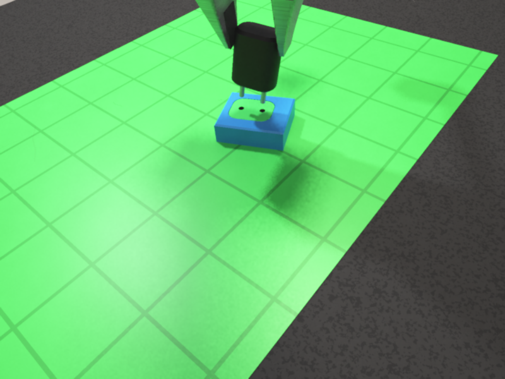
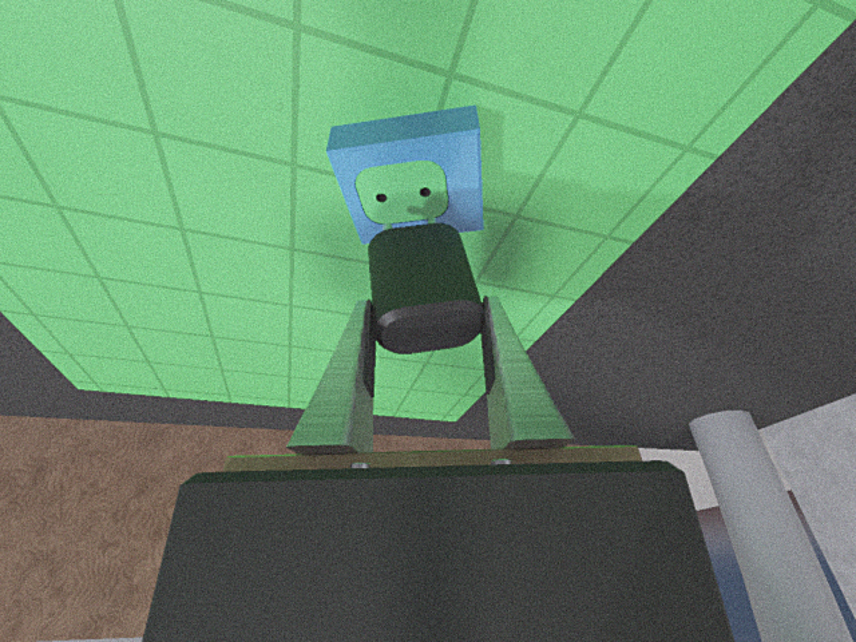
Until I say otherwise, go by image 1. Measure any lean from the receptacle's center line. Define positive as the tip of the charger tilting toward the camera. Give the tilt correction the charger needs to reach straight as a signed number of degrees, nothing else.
-1.8
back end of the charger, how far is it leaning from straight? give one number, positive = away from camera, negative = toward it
+1.8°
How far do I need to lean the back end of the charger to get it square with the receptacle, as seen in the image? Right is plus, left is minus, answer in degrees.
-9.1°
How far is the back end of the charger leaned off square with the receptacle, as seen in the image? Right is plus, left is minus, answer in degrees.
9.1°
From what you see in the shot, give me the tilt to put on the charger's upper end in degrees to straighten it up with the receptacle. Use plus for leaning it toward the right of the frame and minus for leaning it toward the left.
-9.1°
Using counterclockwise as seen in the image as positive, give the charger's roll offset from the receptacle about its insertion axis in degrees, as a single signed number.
-6.7
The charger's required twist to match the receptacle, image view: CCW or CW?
CCW
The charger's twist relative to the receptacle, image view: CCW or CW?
CW
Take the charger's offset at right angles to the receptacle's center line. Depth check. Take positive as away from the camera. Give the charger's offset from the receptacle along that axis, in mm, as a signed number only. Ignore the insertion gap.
-5.0
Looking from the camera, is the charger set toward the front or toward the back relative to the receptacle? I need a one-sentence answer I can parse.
It is set toward the front.
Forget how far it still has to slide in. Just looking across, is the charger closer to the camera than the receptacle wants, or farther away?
closer
